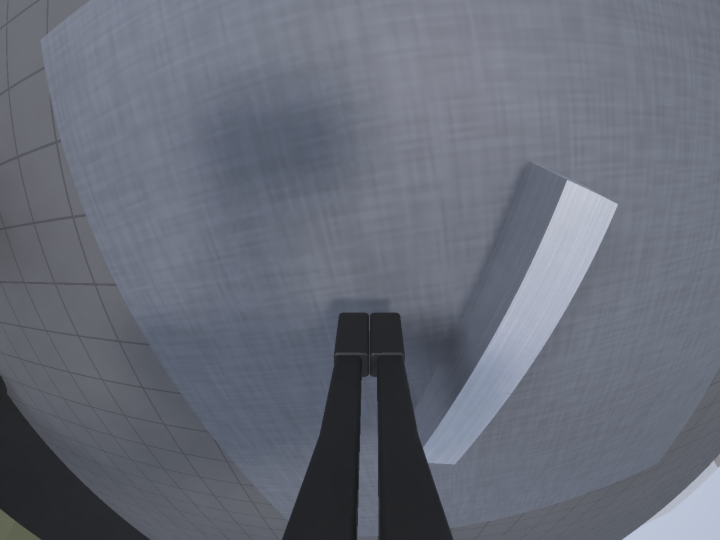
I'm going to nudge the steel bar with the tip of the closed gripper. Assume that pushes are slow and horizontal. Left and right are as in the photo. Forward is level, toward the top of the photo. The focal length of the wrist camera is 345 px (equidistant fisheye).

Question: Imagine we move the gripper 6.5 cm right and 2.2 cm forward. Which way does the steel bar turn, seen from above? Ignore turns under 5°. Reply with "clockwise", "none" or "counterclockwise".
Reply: clockwise

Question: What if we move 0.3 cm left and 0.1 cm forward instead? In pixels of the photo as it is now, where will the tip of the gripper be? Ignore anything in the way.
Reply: (360, 320)

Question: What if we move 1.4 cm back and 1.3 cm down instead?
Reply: (368, 332)
